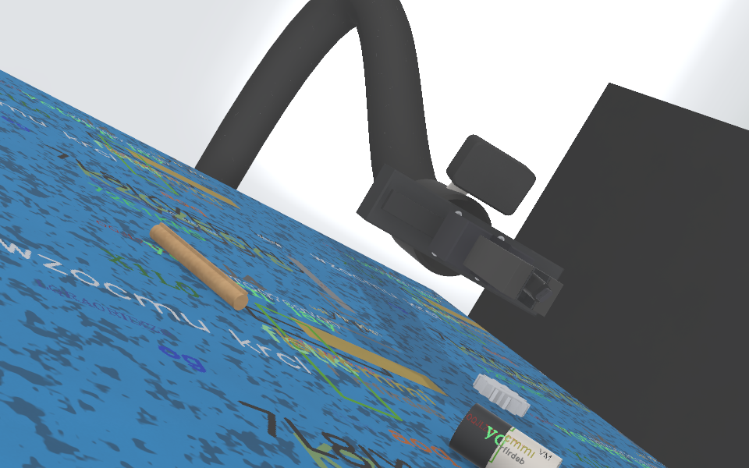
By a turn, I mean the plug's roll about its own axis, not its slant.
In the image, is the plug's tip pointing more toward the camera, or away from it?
toward

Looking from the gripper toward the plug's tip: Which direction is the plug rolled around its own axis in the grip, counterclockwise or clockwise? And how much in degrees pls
22.4° counterclockwise

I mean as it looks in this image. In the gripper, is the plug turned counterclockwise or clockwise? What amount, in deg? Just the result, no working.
22.4° clockwise

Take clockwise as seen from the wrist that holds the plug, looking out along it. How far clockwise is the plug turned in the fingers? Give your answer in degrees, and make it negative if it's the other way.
-22.4
